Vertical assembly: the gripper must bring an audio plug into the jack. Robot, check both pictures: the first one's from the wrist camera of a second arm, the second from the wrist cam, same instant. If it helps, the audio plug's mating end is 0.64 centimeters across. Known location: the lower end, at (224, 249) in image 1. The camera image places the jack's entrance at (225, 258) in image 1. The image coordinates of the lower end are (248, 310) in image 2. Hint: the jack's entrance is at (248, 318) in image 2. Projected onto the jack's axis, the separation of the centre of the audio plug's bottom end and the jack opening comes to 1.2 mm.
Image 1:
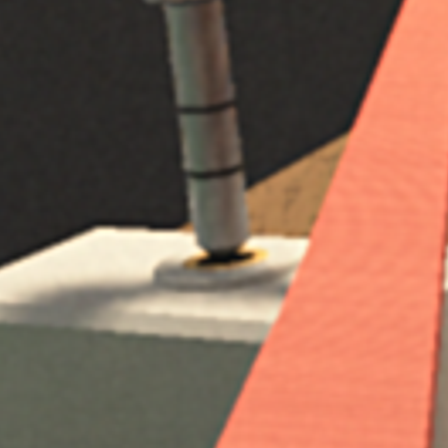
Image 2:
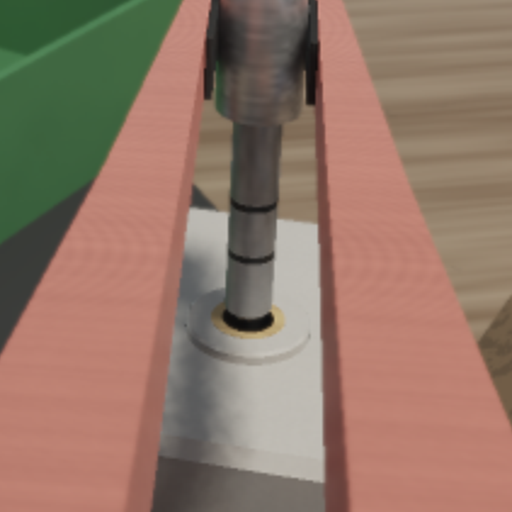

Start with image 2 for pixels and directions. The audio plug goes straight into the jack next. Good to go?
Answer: Yes. It's lined up and straight, so slide it straight in.
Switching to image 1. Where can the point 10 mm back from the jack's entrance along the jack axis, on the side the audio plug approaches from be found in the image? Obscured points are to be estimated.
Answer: (214, 174)
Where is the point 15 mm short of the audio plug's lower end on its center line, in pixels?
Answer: (208, 121)
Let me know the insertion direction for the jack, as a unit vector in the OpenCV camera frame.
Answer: [0.12, 0.98, 0.15]
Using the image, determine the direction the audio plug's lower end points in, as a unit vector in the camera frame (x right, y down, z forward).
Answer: [0.12, 0.98, 0.15]
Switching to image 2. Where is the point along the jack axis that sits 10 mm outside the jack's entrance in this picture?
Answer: (251, 253)
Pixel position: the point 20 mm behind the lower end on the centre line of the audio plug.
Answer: (255, 177)
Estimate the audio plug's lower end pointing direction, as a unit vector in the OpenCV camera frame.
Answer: [-0.02, 0.93, 0.36]
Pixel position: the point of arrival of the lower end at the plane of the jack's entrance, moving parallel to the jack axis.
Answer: (247, 318)
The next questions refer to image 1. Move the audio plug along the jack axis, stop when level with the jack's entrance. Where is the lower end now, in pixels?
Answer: (225, 258)
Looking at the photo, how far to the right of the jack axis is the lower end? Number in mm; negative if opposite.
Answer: 0.0
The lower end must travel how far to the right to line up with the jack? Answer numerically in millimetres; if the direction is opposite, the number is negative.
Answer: 0.0
